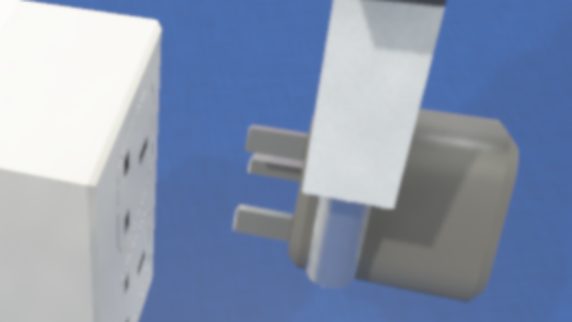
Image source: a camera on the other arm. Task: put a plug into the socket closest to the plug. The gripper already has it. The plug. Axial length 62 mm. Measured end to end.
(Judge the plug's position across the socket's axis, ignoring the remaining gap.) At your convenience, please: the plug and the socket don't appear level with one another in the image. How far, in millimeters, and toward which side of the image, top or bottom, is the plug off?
Toward the top, 5.6 mm

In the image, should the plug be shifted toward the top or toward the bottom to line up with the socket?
Toward the bottom

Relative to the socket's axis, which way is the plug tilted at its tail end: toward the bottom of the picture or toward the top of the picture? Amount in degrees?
up, 1 deg

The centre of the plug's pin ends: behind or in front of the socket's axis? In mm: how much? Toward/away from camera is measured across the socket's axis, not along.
Unclear from this view: probably between 5.0 mm behind and 16.0 mm behind. I'd look again from closer, or from another side.

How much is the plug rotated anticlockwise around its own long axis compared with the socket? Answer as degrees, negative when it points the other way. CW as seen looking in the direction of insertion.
-28

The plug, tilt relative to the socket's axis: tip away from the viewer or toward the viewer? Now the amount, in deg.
away, 3 deg

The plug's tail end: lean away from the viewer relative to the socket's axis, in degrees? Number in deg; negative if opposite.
-3

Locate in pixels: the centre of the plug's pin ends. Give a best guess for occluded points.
[246, 169]

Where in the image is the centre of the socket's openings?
[136, 169]

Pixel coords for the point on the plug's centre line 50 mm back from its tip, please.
[442, 203]

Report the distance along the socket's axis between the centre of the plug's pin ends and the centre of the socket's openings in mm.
27.6 mm

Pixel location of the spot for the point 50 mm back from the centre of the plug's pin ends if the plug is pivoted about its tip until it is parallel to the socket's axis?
[441, 205]

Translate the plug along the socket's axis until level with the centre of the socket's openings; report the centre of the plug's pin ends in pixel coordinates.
[148, 150]
